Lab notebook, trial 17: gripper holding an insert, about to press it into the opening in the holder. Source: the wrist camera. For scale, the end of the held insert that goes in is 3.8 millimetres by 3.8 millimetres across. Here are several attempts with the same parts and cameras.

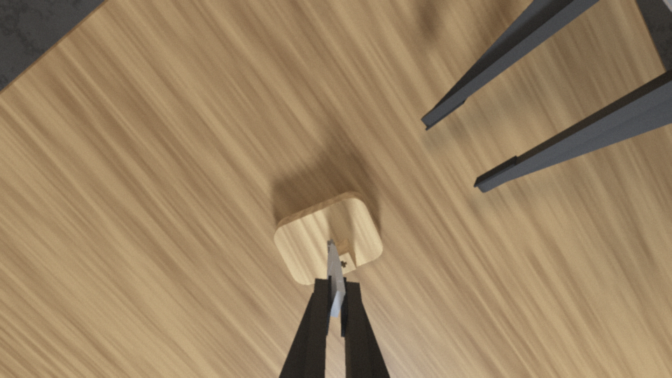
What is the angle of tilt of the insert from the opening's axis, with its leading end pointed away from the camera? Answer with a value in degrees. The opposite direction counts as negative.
+4
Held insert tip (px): [330, 241]
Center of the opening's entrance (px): [343, 264]
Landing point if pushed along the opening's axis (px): [330, 232]

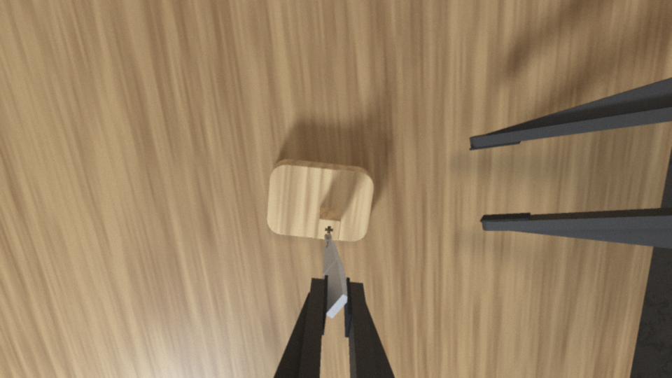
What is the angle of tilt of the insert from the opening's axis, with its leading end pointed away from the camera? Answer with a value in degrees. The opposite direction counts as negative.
0
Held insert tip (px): [327, 235]
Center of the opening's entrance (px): [329, 229]
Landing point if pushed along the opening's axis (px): [327, 228]

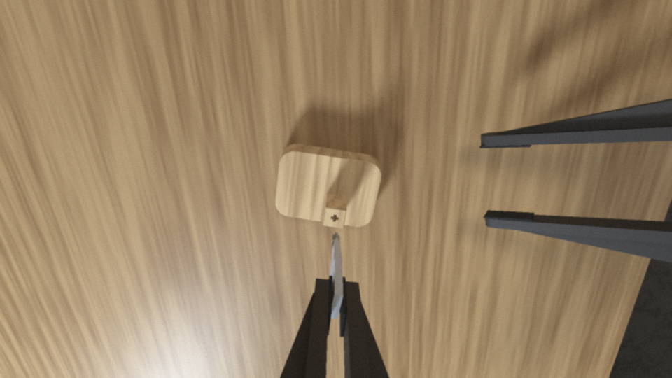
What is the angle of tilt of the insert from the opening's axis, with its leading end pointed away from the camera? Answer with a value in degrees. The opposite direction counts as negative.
+8
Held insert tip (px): [335, 235]
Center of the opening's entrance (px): [334, 218]
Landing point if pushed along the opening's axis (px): [336, 218]

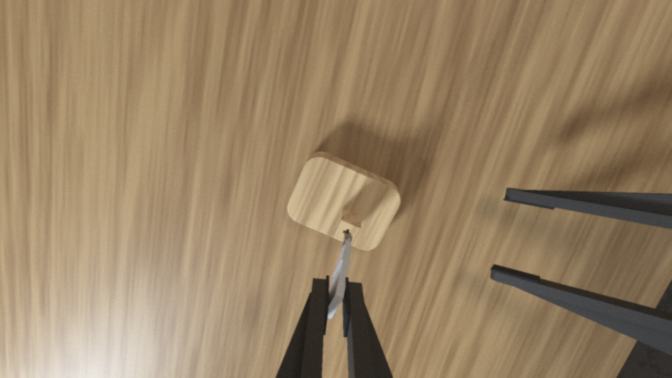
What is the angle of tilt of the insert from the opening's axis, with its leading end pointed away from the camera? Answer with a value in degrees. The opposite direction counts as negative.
0
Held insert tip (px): [348, 235]
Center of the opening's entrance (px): [346, 232]
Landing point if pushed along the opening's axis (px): [349, 227]

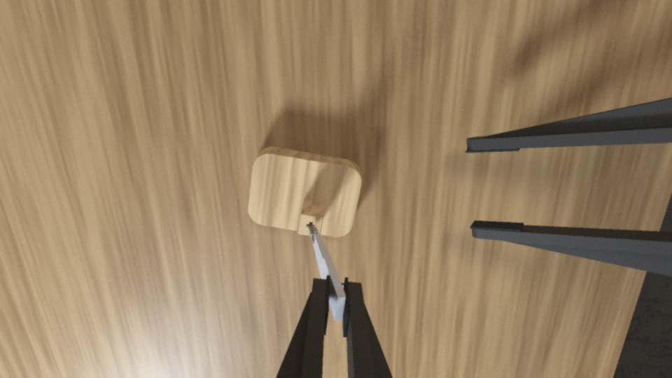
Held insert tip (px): [312, 227]
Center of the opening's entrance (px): [310, 225]
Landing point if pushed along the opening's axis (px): [312, 225]

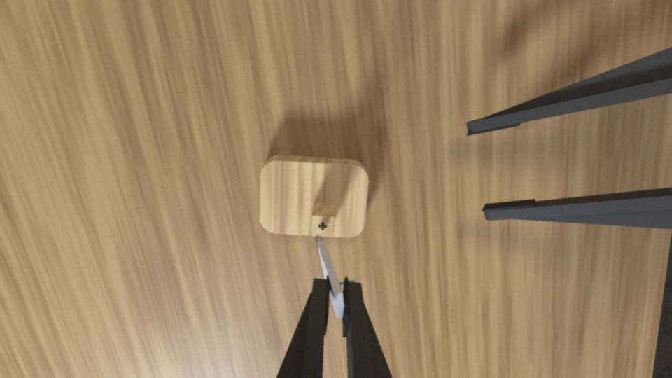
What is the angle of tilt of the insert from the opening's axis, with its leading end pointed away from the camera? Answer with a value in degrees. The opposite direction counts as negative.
+2
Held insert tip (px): [317, 236]
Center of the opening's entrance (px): [322, 226]
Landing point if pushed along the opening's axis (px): [318, 235]

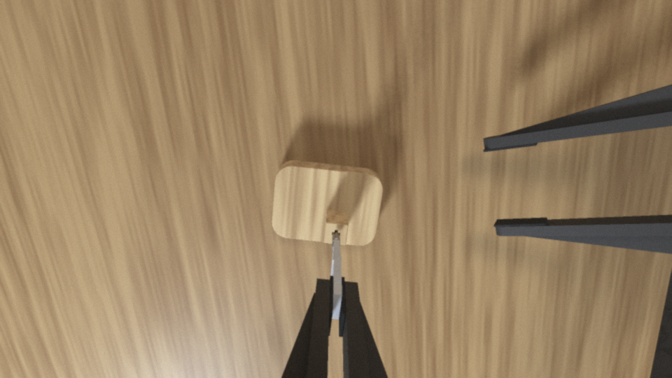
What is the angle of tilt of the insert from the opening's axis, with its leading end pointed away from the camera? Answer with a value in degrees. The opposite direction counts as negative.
0
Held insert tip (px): [336, 235]
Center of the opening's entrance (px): [336, 233]
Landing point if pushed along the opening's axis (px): [336, 233]

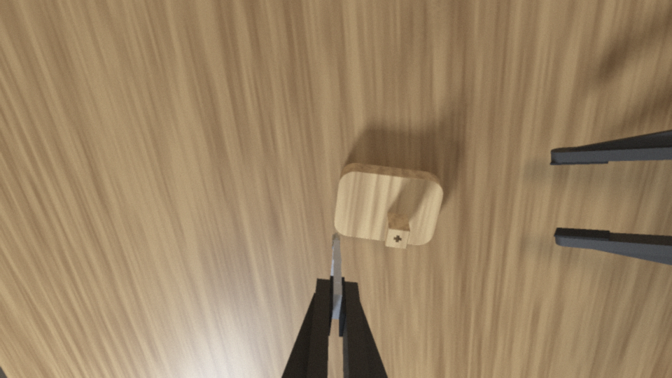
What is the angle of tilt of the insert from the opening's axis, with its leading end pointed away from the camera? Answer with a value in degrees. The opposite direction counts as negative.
+7
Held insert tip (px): [336, 235]
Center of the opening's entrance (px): [397, 238]
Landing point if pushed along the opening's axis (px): [337, 223]
